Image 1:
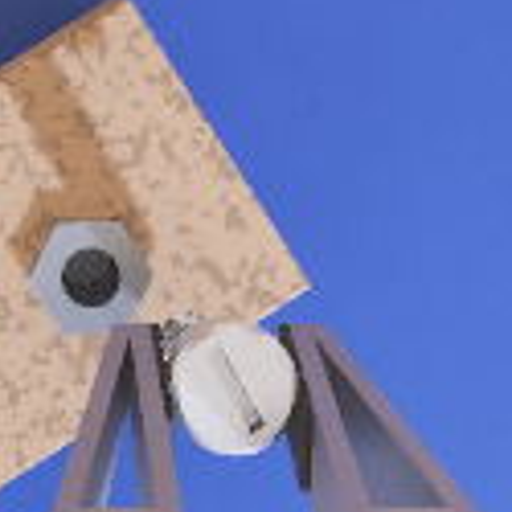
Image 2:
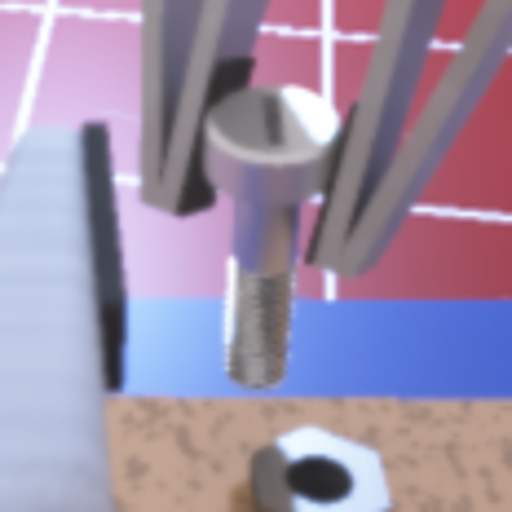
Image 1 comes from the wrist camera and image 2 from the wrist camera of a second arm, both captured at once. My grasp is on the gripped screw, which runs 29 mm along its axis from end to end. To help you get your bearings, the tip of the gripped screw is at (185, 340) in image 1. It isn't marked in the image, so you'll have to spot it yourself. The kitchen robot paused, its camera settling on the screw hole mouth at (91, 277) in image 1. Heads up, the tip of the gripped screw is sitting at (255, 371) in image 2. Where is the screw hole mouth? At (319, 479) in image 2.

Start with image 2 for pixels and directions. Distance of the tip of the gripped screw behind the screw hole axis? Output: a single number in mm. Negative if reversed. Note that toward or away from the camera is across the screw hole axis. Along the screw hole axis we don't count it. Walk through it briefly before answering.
Leading end at (255, 371), screw hole at (319, 479)
Gap along the axis ≈ 4.1 mm
Pushed straight in, it lands at (251, 403)
Its miss has a component of 62.0 px away from the viewer
Scale that way ≈ 7.48 px/mm
Offset = 62.0 / 7.48 = 8.3 mm
Answer: +8.3

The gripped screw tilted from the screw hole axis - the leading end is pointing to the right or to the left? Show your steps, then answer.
Leading end at (255, 371)
20 mm back along its center line: (267, 201)
If it were straight, that would be at (280, 201)
The difference has a component of 12.0 px to the left
At about 11.65 px/mm, that's 12.0 / 11.65 = 1.0 mm
Its rear end leans asin(1.0 / 20) = 3° that way, so its leading end points to the right
Answer: right
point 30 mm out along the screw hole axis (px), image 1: (110, 326)
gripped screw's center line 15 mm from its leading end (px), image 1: (210, 364)
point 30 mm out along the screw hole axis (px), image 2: (367, 216)
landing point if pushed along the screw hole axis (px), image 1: (181, 333)
